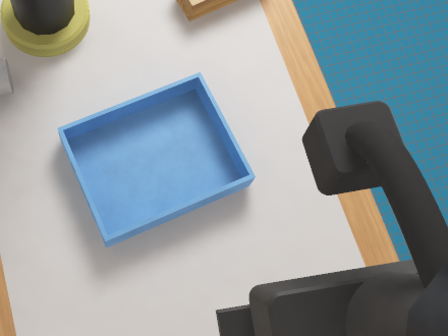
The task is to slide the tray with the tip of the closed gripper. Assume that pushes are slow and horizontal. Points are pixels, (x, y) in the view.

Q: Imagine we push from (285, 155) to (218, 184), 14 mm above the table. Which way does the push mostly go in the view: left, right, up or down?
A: left

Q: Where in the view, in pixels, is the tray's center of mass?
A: (154, 159)

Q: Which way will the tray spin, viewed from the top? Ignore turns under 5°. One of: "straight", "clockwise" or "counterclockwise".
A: clockwise
